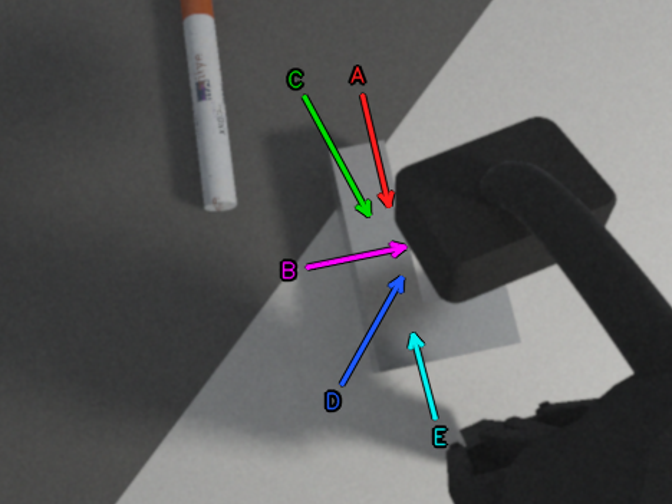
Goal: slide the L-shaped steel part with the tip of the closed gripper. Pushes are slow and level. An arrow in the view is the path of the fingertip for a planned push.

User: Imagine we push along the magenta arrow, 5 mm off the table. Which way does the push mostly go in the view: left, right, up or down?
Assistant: right

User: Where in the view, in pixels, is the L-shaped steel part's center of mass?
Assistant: [401, 276]

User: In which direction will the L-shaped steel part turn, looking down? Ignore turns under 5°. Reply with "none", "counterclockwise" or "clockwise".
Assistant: clockwise
